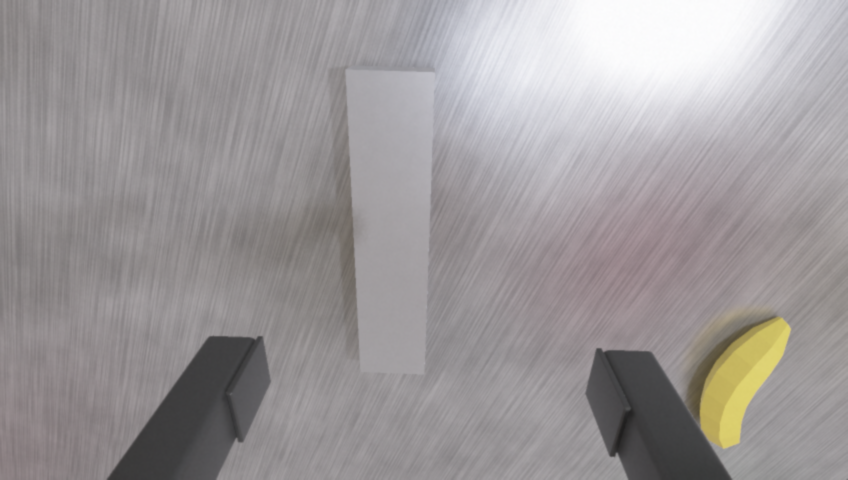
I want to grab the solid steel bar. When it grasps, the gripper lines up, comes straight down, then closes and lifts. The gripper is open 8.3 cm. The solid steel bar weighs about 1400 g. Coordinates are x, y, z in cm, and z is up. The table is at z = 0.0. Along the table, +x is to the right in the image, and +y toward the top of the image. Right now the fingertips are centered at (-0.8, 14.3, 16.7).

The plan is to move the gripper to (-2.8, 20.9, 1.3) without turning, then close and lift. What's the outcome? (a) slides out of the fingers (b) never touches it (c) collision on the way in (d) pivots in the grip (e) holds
b
